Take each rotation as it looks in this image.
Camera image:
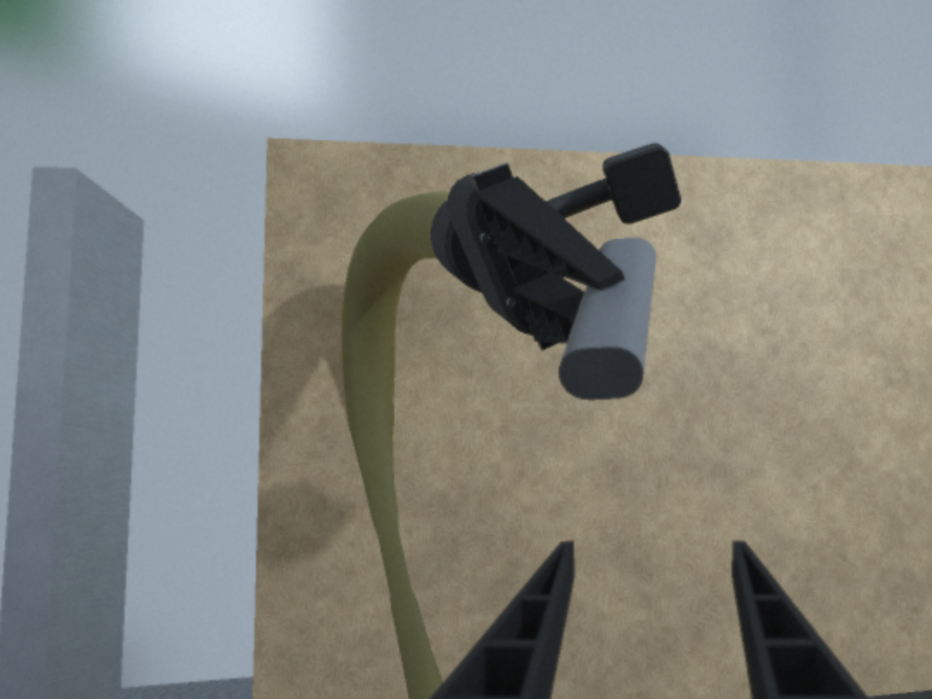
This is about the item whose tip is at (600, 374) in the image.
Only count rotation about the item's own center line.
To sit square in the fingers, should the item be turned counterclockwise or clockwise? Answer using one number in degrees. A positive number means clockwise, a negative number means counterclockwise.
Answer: -12
